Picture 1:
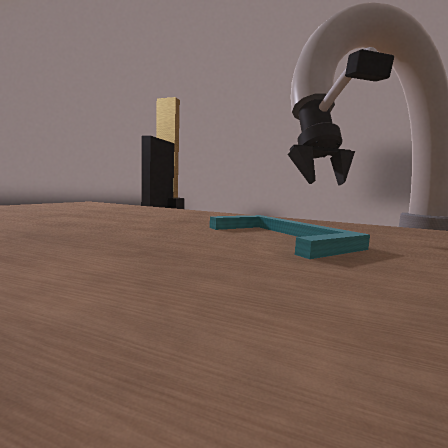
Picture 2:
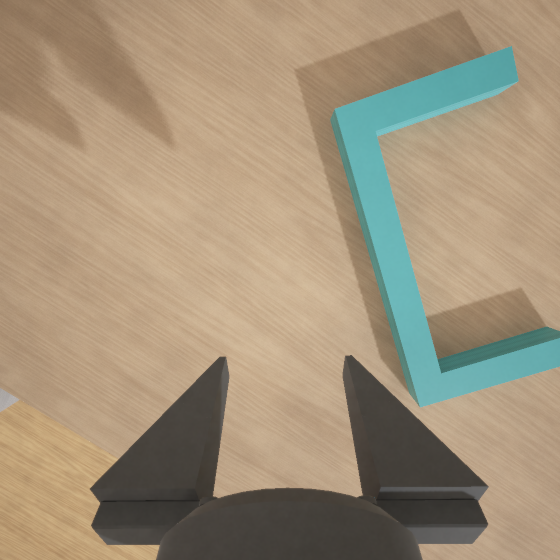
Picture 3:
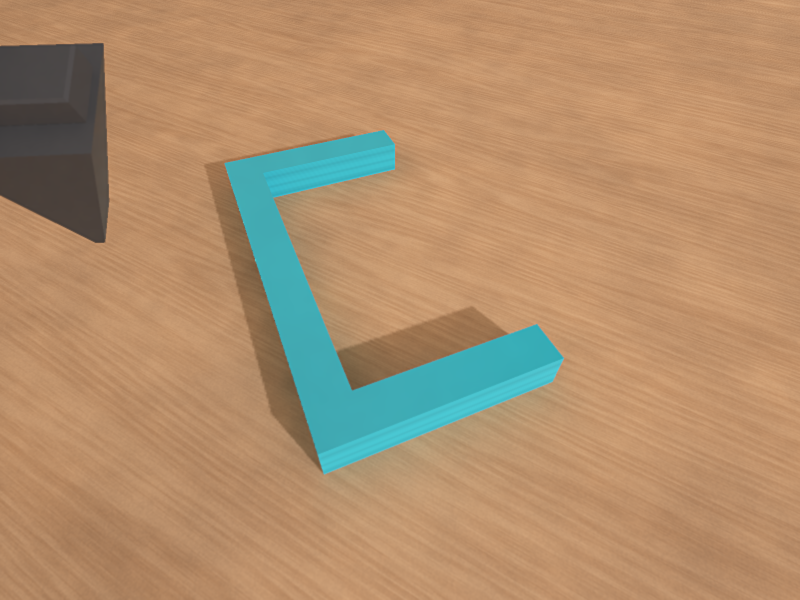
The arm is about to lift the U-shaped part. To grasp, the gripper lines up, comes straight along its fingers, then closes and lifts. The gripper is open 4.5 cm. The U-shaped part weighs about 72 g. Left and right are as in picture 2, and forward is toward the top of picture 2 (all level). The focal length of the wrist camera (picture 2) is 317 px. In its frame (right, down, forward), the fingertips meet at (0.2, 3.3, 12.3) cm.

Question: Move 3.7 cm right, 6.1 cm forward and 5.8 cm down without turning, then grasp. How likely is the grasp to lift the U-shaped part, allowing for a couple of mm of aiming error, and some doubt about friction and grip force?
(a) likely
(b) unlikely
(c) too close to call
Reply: c

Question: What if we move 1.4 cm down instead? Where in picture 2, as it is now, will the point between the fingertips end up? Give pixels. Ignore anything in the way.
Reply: (285, 351)
